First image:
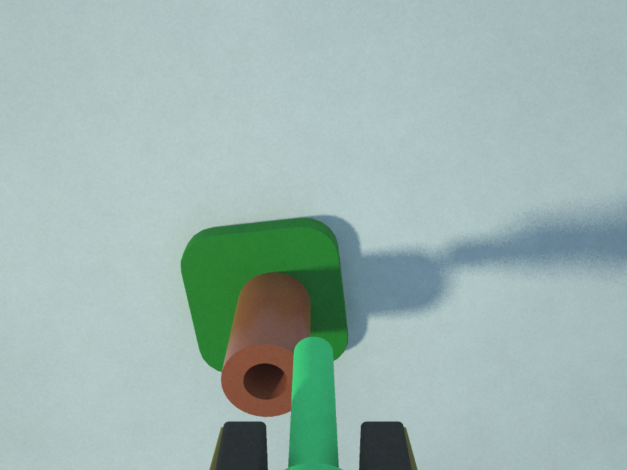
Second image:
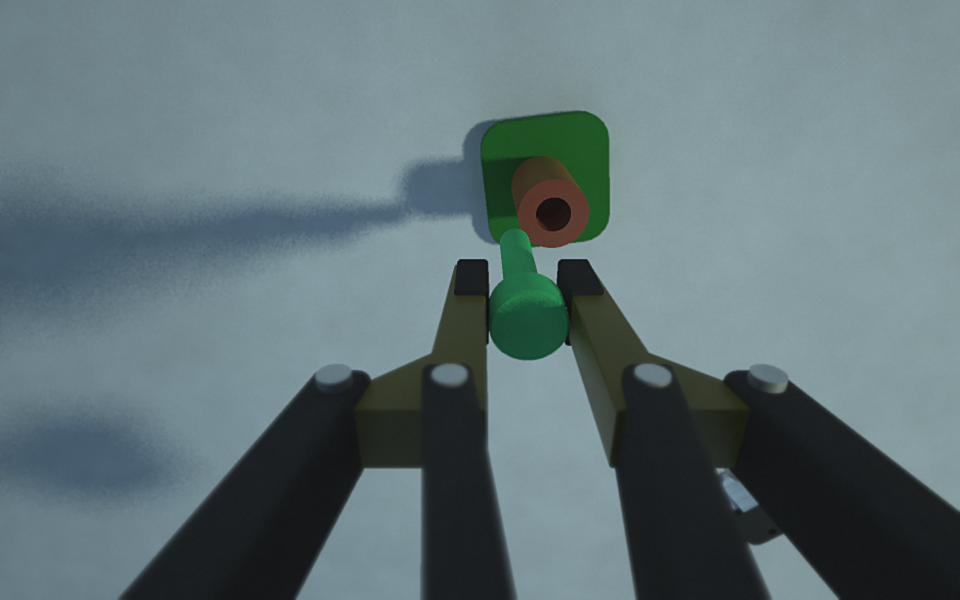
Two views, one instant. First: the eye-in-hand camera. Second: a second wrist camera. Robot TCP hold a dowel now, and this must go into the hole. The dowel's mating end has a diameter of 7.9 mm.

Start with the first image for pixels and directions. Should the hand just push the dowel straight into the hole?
No. Move the dowel 9.5 mm left and 8.2 mm to the far side. Then slide it straight in.

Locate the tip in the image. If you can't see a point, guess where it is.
(313, 351)

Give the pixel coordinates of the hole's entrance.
(265, 381)

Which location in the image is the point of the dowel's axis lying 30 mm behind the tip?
(313, 462)

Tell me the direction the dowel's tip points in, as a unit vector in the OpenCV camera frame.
[0.00, -0.41, 0.91]

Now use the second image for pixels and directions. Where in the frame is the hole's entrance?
(553, 214)

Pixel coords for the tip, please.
(514, 242)

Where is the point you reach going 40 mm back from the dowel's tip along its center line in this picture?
(526, 311)

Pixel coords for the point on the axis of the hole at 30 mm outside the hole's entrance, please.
(572, 256)

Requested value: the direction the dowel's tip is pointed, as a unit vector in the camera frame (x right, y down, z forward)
[0.00, -0.44, 0.90]

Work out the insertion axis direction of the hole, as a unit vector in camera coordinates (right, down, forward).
[0.00, -0.44, 0.90]

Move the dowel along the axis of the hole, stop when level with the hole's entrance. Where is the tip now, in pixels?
(514, 242)

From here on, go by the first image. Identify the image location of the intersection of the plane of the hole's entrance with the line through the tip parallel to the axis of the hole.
(313, 351)

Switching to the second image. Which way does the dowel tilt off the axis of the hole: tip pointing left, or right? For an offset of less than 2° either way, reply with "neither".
neither
